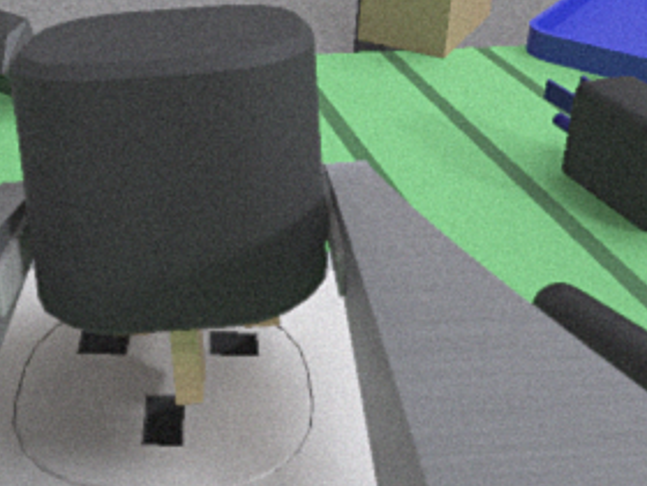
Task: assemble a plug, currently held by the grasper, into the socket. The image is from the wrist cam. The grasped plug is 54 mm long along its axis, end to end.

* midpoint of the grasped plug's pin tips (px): (194, 359)
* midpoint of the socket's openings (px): (166, 383)
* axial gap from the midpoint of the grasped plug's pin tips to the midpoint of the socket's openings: 3.0 mm
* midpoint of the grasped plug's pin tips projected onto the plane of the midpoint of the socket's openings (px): (194, 375)
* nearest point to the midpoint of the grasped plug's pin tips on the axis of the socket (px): (166, 367)
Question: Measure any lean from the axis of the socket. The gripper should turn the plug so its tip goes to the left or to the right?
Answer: So the tip goes to the left.
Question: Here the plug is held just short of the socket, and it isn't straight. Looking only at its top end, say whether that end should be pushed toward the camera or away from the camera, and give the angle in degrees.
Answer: Toward the camera, 7°
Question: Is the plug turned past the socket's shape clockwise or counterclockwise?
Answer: clockwise
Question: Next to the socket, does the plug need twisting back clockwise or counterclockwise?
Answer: counterclockwise
